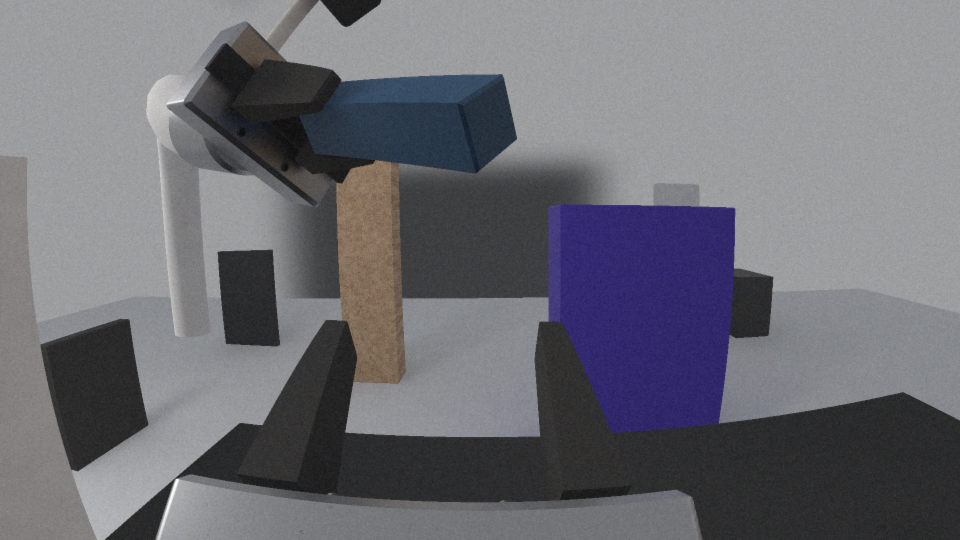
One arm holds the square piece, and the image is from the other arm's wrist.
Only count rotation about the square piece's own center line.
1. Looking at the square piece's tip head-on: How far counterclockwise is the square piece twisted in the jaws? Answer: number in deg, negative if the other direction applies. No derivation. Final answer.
-25
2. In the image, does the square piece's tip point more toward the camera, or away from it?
Toward
